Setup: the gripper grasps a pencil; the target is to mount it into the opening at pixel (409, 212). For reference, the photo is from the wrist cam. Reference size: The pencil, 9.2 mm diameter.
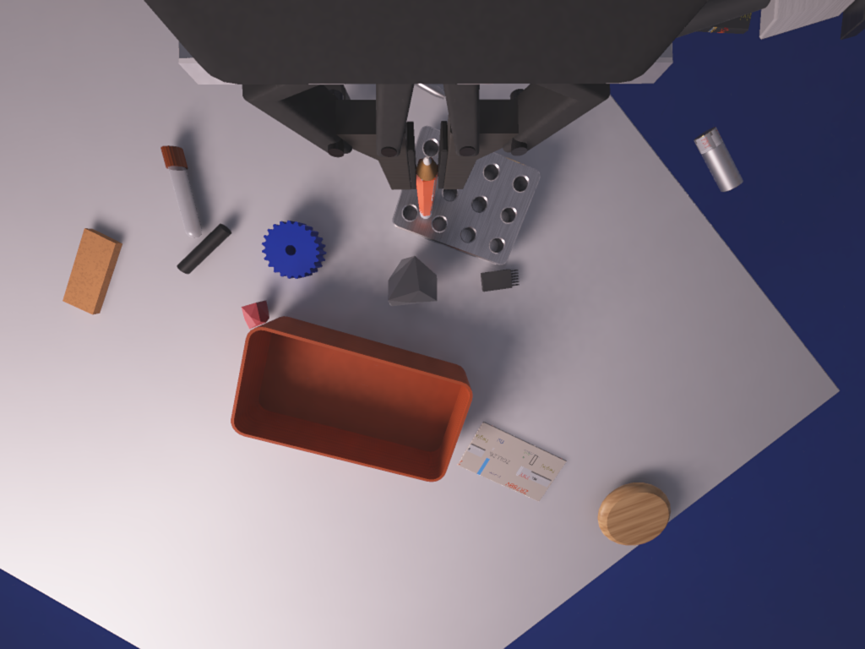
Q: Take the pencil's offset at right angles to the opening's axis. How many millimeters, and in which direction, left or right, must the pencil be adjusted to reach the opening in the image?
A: 12 mm, left
